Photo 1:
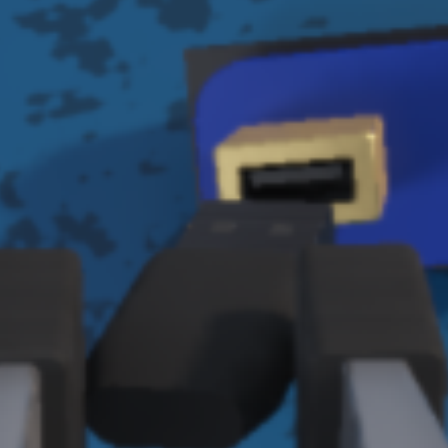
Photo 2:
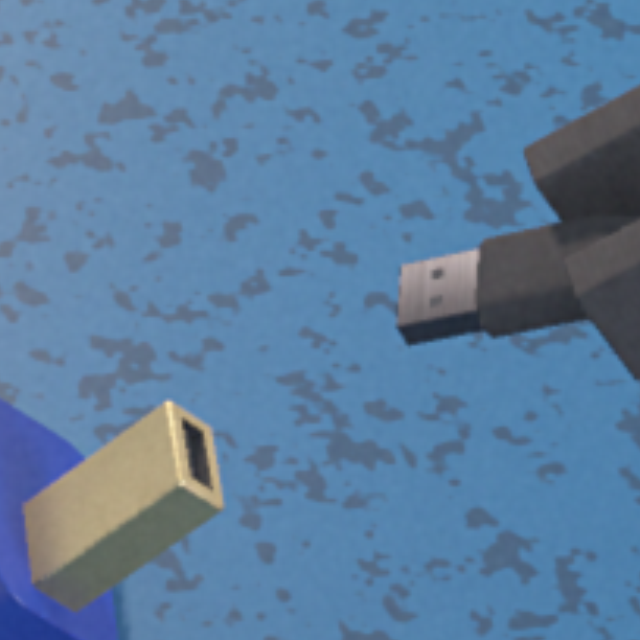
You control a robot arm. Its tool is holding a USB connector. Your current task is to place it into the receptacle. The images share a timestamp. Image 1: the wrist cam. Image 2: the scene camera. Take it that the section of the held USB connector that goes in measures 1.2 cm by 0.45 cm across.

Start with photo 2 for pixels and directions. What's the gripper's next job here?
Tilt the USB connector's rear end 23° toward the top of the picture and 4° toward the viewer, pivoting on its tip. Turn it 4° anticlockwise, as seen from its rear end. Then guide it straight in.
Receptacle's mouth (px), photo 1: x=296, y=184
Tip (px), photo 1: x=270, y=222
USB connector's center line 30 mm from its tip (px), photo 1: x=178, y=391
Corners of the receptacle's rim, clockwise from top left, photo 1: x=236, y=166, x=353, y=156, x=357, y=202, x=240, y=211
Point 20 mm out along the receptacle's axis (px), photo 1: x=284, y=202
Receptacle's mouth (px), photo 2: x=197, y=453
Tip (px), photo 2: x=403, y=305
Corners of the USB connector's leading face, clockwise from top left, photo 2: x=400, y=264, x=412, y=285, x=407, y=347, x=395, y=327
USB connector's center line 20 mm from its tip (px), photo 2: x=541, y=277
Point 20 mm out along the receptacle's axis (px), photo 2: x=299, y=381
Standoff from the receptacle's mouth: 39.9 mm
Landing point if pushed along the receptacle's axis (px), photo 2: x=196, y=453
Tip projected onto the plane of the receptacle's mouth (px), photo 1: x=297, y=182
